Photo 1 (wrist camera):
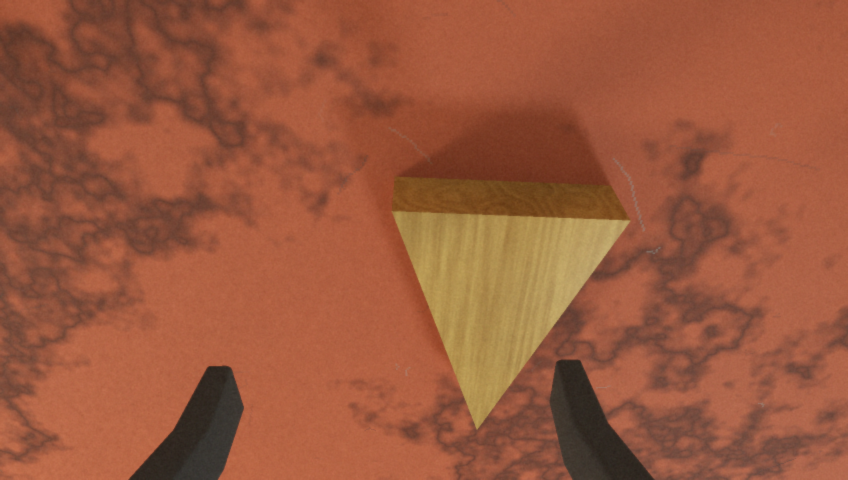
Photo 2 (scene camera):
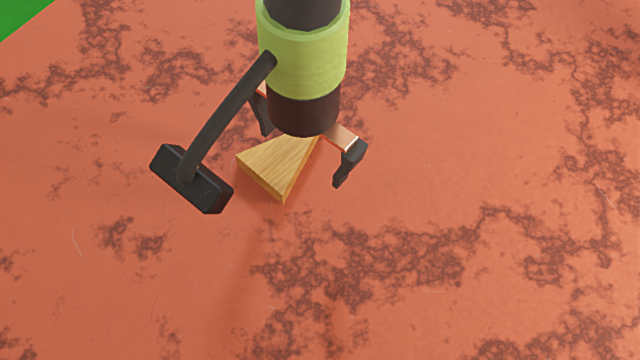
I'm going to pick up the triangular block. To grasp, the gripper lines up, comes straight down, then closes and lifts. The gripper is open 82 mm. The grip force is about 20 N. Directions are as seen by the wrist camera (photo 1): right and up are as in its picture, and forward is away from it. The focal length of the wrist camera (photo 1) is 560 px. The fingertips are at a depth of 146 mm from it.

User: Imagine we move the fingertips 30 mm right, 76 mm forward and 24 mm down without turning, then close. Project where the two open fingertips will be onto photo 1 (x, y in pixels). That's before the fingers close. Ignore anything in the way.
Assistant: [376, 398] and [583, 395]

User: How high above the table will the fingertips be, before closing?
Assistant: 4 mm

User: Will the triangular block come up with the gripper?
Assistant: Yes.
